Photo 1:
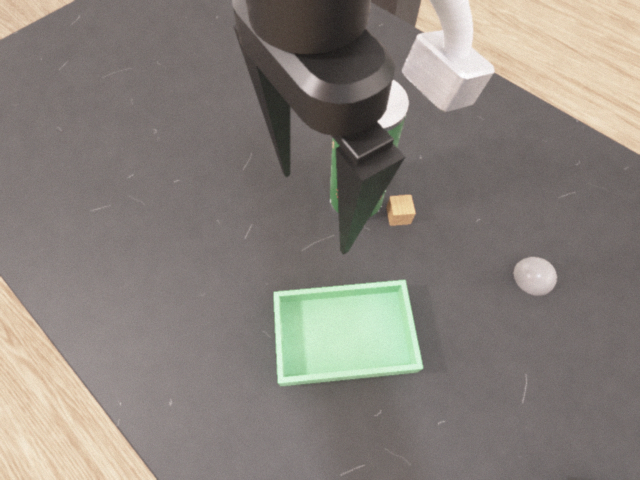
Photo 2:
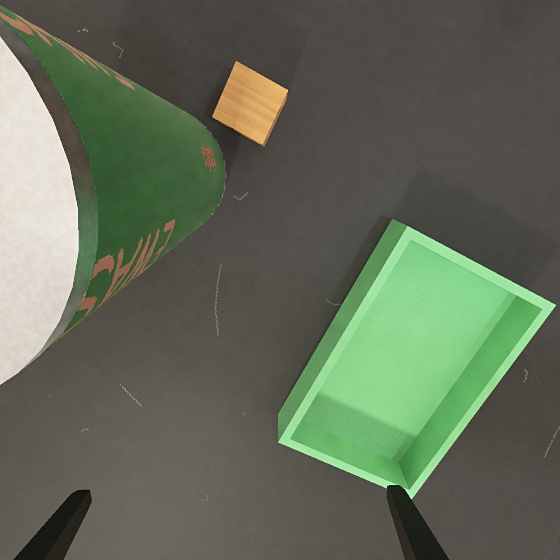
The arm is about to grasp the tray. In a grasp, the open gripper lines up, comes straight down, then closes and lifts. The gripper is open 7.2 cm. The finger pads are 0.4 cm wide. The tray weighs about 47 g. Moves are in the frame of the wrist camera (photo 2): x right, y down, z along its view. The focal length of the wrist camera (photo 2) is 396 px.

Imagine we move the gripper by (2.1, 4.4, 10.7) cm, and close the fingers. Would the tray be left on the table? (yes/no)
yes
